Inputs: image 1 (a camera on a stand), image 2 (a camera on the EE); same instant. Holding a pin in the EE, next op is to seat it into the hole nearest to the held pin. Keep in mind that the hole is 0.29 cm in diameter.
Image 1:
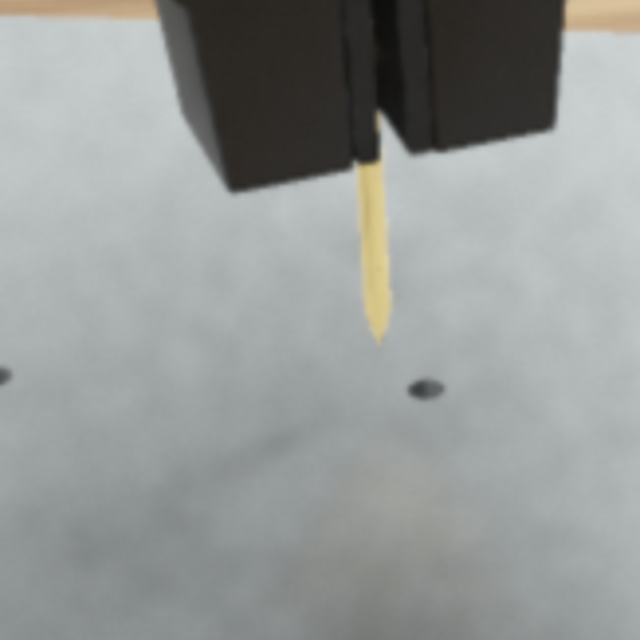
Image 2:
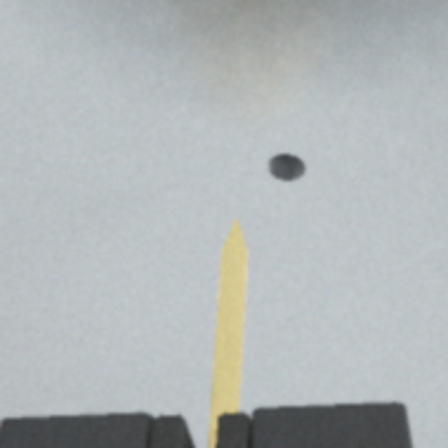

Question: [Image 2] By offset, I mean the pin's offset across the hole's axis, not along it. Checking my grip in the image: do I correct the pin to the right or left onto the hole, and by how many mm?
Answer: Right, 3.3 mm
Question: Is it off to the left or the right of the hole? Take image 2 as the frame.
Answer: left
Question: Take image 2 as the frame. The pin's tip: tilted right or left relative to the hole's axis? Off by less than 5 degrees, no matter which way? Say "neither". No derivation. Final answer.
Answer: neither
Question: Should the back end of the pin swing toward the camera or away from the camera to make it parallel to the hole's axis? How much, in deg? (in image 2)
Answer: 2 degrees toward
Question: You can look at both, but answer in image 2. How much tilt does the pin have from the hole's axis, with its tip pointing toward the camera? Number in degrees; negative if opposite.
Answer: 2
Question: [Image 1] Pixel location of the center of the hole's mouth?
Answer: x=426, y=389
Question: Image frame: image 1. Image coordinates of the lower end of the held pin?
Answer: x=379, y=342
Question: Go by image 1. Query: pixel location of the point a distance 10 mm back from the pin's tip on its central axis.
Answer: x=373, y=232
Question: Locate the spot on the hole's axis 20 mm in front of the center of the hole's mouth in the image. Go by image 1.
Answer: x=412, y=165
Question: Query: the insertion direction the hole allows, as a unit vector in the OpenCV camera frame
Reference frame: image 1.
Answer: [0.00, 0.87, 0.50]
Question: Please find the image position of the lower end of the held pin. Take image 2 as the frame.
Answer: x=236, y=220
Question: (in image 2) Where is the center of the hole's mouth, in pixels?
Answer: x=286, y=167
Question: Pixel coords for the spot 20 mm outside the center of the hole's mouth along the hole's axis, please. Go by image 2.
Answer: x=275, y=391
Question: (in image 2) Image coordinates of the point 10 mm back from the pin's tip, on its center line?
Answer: x=229, y=335
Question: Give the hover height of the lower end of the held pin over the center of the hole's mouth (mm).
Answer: 5.0
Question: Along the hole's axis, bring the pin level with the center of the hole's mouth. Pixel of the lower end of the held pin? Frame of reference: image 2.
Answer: x=240, y=168
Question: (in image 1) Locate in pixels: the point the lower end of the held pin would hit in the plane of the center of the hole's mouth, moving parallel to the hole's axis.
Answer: x=383, y=397
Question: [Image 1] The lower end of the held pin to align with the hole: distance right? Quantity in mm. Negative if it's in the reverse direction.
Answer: 3.3
